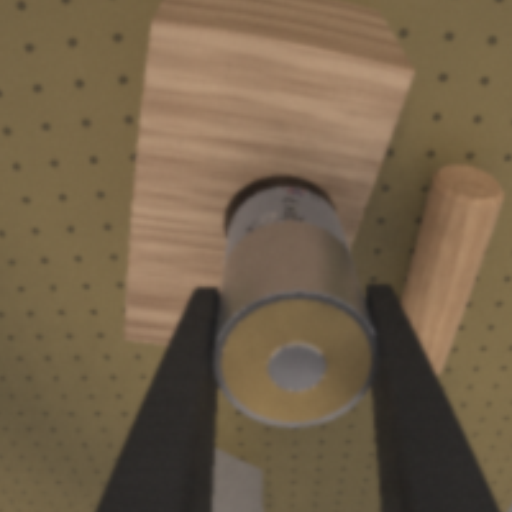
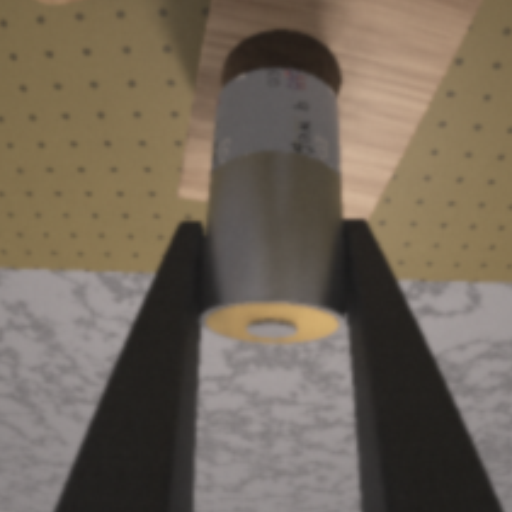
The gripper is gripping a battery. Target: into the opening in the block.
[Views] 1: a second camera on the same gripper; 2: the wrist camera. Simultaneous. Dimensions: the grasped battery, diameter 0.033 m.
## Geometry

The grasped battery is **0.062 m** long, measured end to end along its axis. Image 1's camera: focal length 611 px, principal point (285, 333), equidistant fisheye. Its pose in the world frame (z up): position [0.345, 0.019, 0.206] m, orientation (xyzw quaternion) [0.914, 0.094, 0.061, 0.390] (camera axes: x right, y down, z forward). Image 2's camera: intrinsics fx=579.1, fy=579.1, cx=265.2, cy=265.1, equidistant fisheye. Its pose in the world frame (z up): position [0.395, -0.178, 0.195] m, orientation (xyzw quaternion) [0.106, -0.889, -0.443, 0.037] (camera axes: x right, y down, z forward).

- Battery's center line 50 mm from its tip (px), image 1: (294, 335)
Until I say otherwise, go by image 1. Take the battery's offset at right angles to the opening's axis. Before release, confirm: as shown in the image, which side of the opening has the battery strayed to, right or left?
Right
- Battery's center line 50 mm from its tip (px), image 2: (273, 280)
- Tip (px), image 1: (285, 241)
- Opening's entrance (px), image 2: (281, 81)
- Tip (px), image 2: (277, 107)
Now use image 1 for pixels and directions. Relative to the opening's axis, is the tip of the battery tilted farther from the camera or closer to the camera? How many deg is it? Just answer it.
Farther, 14 deg
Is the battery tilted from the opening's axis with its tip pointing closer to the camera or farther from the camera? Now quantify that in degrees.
Farther, 14 deg
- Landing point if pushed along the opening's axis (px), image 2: (277, 85)
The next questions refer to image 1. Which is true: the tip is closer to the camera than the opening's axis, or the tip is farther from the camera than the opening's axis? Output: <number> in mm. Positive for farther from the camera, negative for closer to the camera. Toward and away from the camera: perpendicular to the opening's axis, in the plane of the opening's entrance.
-1.5
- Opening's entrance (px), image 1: (280, 223)
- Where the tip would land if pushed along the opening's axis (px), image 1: (283, 219)
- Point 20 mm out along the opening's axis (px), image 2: (280, 124)
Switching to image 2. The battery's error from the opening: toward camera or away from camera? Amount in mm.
Away from camera, 1.6 mm.
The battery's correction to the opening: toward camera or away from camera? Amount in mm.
Toward camera, 1.6 mm.
